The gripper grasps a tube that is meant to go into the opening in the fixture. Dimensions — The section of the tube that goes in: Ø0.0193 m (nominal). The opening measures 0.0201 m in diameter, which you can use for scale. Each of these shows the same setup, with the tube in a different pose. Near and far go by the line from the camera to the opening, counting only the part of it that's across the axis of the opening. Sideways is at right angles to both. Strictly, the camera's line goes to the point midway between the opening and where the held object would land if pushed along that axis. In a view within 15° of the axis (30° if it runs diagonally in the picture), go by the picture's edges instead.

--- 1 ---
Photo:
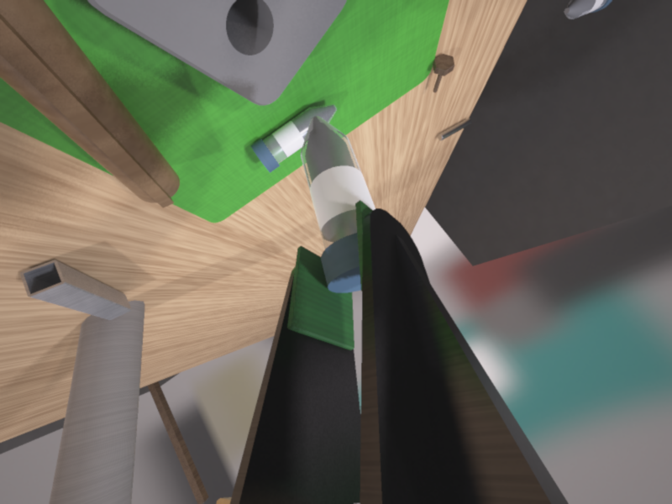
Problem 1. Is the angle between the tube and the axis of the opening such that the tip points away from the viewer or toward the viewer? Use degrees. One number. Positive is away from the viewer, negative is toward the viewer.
17
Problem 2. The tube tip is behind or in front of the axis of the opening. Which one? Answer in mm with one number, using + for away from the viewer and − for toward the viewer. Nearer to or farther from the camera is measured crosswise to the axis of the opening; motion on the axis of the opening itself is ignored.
12
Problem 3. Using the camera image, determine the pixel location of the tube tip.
(316, 121)
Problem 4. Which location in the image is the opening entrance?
(250, 27)
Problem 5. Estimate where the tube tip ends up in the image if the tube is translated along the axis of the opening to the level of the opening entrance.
(264, 54)

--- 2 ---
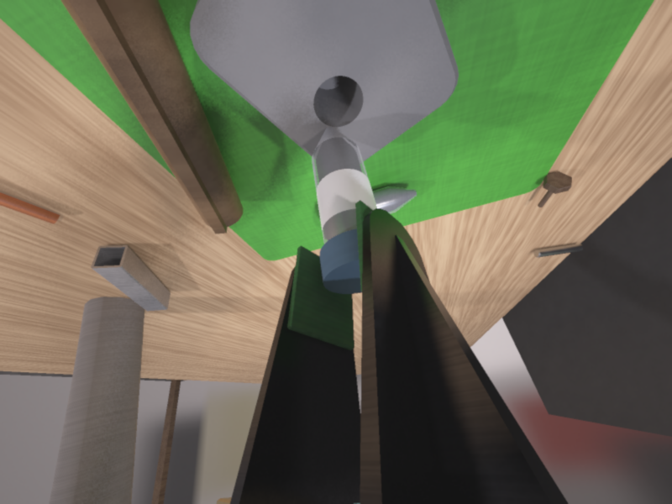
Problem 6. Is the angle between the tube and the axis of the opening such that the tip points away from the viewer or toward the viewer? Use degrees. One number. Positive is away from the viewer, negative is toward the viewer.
0
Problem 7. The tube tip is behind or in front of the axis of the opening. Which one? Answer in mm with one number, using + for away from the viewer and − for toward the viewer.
9
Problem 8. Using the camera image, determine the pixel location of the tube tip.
(330, 132)
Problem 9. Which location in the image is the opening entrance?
(338, 103)
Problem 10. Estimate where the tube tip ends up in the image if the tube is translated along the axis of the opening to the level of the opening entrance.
(329, 128)

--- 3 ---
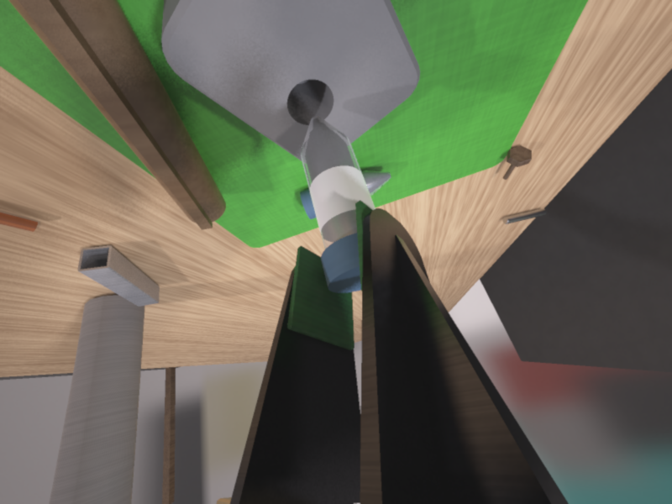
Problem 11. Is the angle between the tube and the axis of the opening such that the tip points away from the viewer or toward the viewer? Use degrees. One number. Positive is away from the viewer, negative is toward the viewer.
0
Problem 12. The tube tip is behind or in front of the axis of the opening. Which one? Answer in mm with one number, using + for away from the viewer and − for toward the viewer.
0
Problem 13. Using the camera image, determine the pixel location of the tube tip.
(316, 121)
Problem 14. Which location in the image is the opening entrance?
(310, 104)
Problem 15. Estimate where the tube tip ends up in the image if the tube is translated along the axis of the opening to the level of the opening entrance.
(310, 104)
